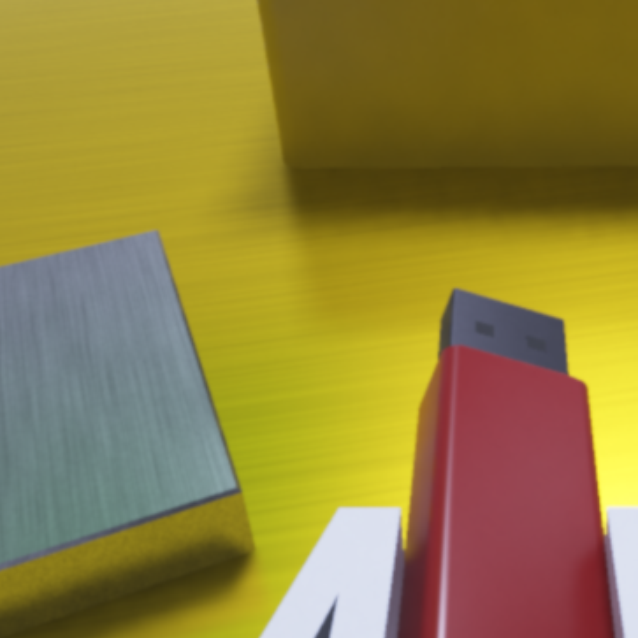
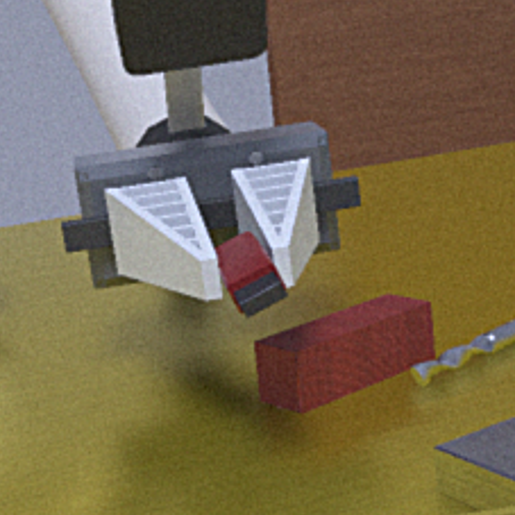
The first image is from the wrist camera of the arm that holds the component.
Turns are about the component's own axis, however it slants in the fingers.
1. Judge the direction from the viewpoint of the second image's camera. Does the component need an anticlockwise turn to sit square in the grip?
No
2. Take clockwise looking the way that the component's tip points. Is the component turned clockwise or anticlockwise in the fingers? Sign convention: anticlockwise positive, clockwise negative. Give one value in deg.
-20
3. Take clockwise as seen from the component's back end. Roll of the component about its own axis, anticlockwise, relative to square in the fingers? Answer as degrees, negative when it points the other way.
-20
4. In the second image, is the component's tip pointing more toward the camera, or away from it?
Toward
